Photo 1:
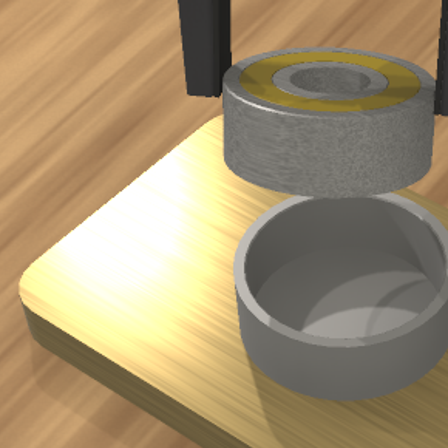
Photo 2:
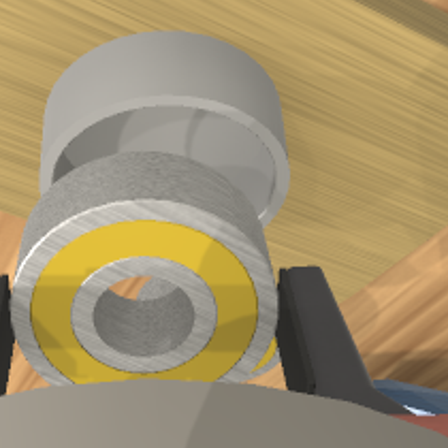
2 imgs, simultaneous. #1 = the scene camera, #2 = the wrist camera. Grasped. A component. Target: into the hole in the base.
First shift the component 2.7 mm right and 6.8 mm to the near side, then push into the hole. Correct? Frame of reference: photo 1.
Not yet. Swing the component's back end 3.8° left and 19.4° to the near side, pivoting on its leading end. Then make that move, and slide it straight in.
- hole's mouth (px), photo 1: (345, 263)
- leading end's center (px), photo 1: (327, 157)
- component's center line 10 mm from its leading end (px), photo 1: (329, 104)
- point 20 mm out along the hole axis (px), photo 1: (343, 184)
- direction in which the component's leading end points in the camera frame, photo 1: [-0.03, 0.81, 0.59]
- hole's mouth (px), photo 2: (163, 189)
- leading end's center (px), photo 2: (142, 262)
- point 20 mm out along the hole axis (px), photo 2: (166, 281)
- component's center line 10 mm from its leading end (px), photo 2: (143, 300)
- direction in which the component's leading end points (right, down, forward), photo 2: [0.02, -0.59, 0.81]
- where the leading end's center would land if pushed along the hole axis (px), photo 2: (141, 165)
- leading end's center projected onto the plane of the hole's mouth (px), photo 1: (330, 239)
